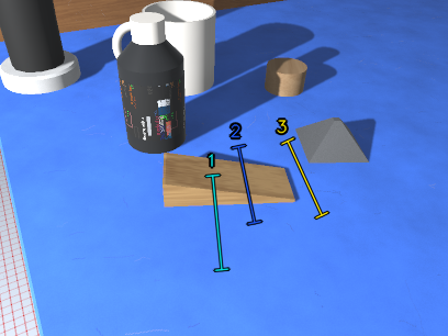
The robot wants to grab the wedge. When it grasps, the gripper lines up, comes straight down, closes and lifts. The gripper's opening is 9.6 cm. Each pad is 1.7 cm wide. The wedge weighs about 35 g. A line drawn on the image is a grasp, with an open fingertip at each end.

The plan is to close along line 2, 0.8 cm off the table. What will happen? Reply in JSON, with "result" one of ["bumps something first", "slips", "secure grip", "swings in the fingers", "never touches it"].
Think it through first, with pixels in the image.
Open fingertips: [238, 146] and [254, 222]
Way in: clear.
The fingers overlap it by 0.4 cm from their tips.
Width at the pads: 4.0 cm
Once gripped, the pads press on it head-on.
Weight: about 35 g
Center of mass: [211, 180], 2.8 cm horizontally from the middle of where it's gripped
The pads can hold that.
Answer: {"result": "secure grip"}
